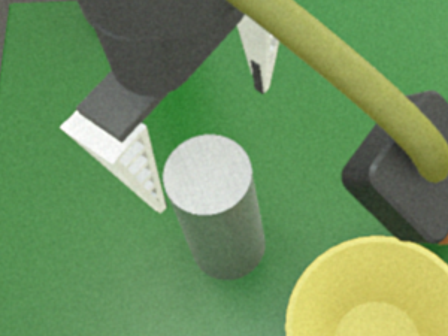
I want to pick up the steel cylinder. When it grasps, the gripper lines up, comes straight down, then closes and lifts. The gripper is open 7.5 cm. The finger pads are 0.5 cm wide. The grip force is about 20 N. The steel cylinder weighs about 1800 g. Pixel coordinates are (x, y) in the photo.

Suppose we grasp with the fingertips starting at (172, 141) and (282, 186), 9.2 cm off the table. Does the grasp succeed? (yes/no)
no
